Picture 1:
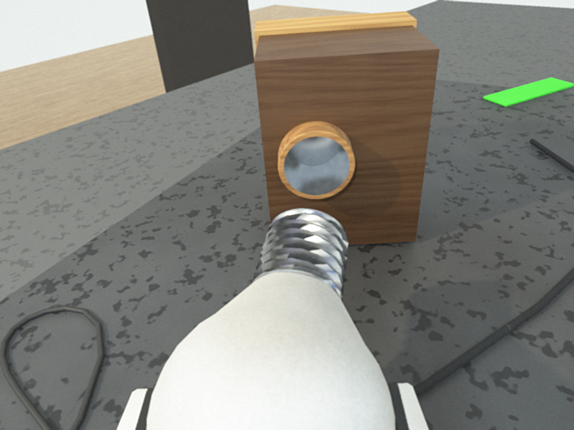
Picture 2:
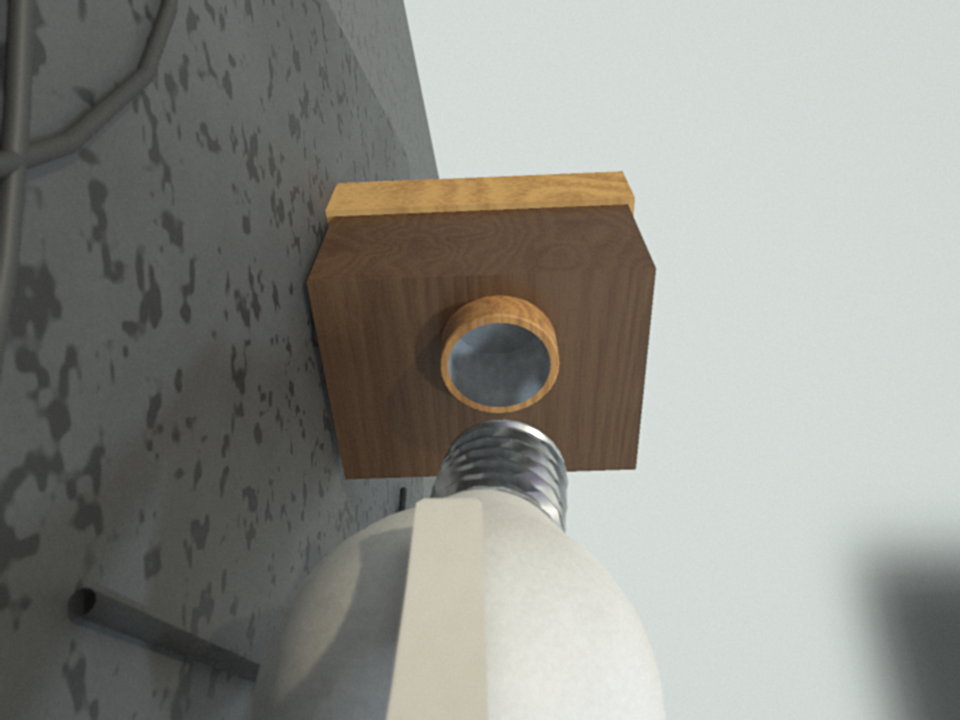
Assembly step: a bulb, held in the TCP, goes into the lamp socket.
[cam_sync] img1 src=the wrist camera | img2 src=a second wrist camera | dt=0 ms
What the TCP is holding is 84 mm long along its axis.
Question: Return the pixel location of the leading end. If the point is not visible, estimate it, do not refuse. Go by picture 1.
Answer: (307, 237)

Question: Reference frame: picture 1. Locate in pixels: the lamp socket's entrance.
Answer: (316, 167)

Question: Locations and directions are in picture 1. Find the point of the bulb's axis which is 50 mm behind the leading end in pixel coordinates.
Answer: (278, 387)

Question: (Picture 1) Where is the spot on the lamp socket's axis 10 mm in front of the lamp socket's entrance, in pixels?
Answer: (318, 179)

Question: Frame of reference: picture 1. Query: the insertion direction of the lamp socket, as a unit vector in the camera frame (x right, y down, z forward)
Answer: [-0.01, -0.56, 0.83]

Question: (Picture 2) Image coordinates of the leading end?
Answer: (504, 472)

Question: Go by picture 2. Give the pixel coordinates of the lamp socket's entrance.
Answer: (499, 366)

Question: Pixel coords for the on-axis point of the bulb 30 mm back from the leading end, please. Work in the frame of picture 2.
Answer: (485, 569)

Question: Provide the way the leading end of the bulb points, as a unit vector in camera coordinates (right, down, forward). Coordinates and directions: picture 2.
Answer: [0.13, -0.40, 0.91]

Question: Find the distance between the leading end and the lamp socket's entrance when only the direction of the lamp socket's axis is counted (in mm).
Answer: 46.0 mm

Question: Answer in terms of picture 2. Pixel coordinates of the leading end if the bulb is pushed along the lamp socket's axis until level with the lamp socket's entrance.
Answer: (499, 348)

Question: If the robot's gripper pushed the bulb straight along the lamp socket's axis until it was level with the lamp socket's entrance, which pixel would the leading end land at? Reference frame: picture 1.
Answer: (302, 167)

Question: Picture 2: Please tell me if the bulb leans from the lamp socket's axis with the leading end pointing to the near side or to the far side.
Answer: Far side

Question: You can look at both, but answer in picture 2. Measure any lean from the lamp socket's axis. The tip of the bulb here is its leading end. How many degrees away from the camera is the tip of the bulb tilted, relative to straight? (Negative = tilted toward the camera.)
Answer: 10.8°

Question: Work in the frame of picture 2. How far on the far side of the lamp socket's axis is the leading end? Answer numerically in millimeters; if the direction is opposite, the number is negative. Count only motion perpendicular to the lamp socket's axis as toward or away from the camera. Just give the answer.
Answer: -5.6

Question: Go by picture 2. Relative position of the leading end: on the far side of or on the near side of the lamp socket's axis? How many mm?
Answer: Near side, 5.6 mm

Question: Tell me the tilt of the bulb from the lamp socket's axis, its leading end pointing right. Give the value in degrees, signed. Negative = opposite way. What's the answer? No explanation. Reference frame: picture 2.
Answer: 7.4

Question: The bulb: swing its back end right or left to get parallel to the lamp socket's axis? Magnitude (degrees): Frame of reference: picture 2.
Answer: Right, 7.4°

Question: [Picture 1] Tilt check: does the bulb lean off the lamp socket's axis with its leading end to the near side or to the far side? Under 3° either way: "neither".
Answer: Near side
